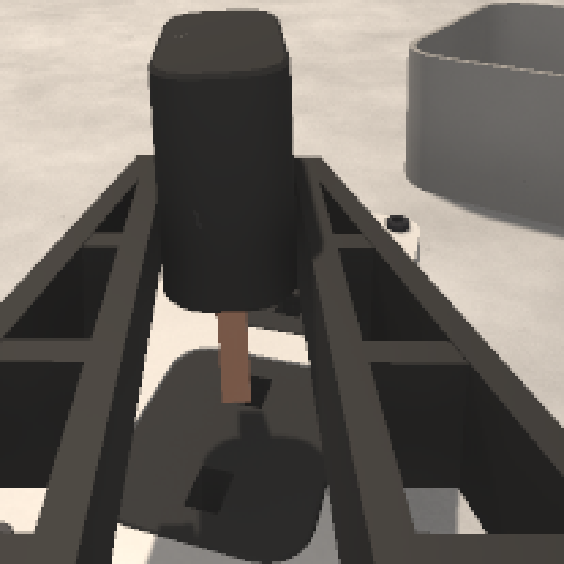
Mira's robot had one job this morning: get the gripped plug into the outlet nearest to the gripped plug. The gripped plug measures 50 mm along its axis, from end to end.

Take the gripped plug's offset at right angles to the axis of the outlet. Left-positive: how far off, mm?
-1 mm
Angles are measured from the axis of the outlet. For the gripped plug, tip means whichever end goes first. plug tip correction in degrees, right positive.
-2
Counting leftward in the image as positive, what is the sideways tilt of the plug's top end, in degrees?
2°
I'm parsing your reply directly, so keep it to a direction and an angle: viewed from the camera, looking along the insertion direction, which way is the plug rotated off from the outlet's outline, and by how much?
counterclockwise 18°
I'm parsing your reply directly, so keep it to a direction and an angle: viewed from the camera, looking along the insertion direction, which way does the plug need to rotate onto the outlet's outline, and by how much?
clockwise 18°
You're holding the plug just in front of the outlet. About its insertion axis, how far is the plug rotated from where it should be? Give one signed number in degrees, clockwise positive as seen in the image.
-18°
